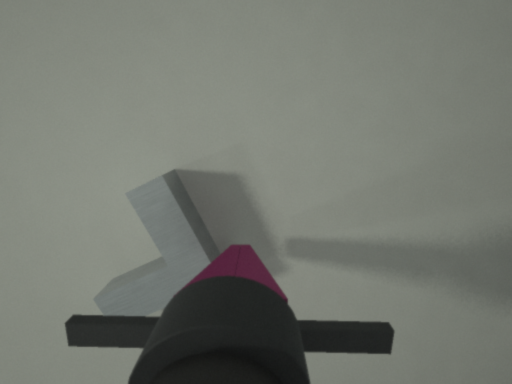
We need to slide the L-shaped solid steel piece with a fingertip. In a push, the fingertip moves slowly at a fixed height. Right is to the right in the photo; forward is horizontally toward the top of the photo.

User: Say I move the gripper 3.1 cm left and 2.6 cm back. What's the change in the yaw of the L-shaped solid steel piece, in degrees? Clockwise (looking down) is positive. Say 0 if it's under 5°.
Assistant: 29
